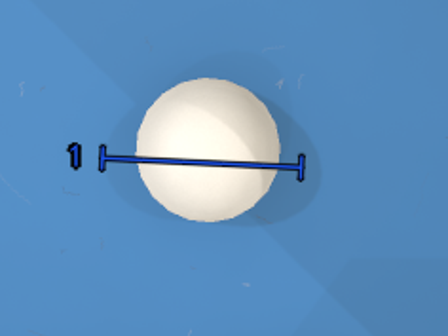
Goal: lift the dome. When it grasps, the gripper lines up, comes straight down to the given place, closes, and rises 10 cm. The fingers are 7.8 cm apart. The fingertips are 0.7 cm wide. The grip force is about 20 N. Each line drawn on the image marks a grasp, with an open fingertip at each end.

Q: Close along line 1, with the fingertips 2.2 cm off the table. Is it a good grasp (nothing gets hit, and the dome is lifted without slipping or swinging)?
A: No
